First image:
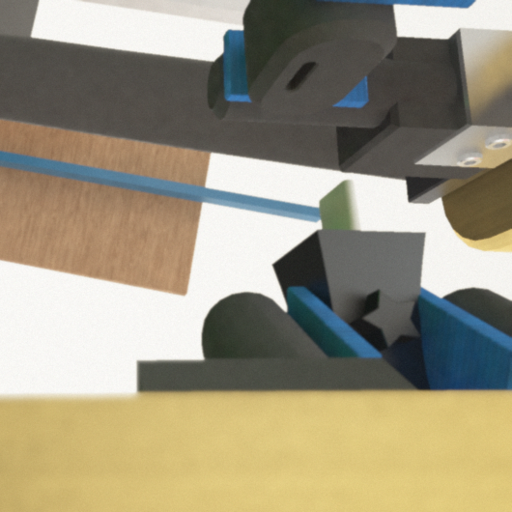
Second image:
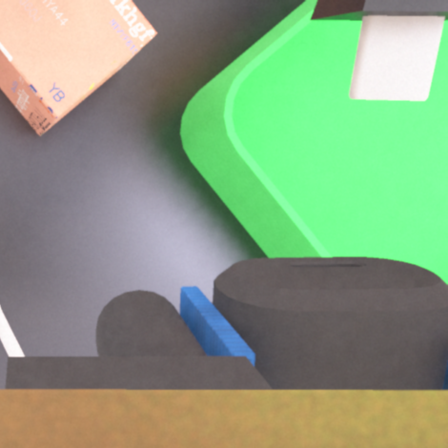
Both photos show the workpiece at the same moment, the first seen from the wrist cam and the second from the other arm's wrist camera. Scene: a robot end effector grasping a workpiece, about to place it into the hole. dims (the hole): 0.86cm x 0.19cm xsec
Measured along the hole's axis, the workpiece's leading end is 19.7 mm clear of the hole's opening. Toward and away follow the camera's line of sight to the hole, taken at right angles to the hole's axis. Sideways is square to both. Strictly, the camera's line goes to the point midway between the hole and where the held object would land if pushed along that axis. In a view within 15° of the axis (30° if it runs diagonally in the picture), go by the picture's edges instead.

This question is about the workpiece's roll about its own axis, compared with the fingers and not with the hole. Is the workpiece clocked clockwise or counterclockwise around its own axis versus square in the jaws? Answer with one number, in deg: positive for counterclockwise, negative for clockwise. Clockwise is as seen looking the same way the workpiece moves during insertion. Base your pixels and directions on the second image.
-9
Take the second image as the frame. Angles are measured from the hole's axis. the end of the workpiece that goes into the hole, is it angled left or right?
left
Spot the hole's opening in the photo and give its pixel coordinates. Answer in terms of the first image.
(299, 77)
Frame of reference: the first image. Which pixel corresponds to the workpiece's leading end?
(335, 190)
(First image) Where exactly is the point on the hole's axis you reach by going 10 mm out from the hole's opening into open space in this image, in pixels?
(305, 138)
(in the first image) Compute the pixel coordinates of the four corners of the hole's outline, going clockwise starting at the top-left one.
(305, 62), (318, 63), (294, 91), (282, 91)
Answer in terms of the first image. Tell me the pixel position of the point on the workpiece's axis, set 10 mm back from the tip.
(344, 258)
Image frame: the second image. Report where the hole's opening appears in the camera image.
(326, 264)
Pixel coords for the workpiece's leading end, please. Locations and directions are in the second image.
(387, 99)
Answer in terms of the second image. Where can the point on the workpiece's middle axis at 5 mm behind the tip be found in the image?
(396, 52)
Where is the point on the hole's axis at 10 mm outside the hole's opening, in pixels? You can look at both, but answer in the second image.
(335, 183)
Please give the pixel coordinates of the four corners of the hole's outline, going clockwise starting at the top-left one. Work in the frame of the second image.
(287, 262), (358, 261), (365, 265), (293, 266)
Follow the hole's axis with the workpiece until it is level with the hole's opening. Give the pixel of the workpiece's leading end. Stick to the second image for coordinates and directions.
(364, 267)
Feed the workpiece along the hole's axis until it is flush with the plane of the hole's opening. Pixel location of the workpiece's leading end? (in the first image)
(322, 65)
